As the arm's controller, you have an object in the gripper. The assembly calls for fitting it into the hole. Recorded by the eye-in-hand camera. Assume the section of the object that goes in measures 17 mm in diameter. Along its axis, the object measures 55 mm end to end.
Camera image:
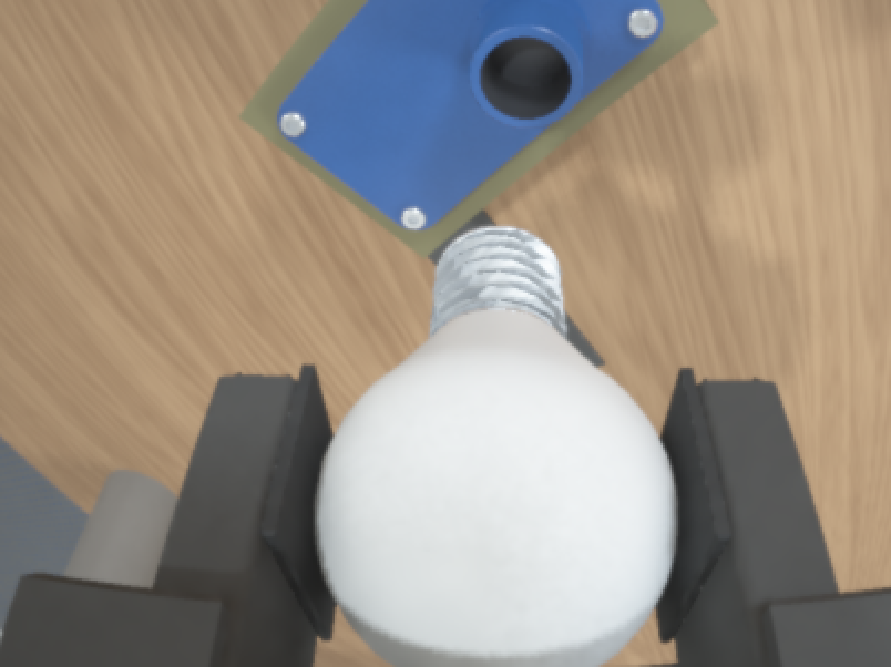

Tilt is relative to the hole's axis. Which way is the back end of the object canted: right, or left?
It's canted right.

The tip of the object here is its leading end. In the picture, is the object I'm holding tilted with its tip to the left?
Yes

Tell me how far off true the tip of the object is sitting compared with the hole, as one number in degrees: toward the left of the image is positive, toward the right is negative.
5°

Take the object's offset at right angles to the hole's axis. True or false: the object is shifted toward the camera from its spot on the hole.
False

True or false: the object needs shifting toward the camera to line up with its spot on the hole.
True
